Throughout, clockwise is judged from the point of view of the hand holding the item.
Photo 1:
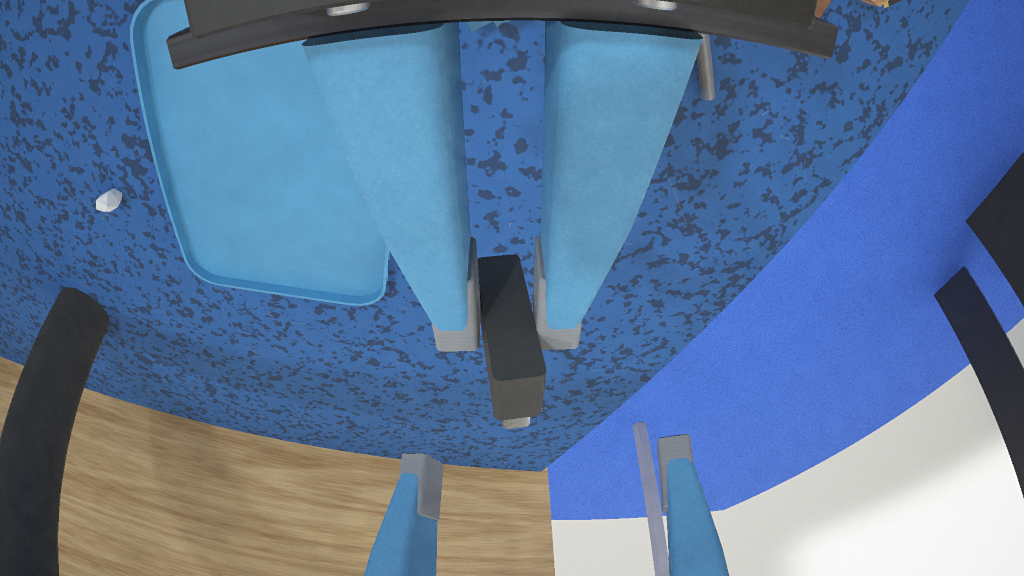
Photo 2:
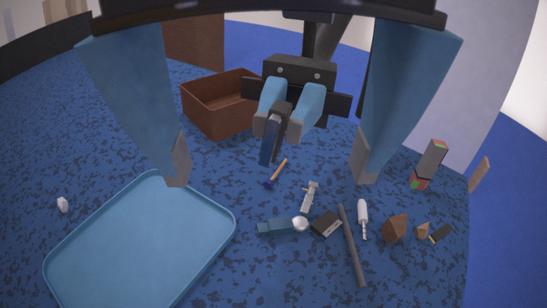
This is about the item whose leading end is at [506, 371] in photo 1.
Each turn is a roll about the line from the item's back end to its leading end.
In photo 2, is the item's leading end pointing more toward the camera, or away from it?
toward
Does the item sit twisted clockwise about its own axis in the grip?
no
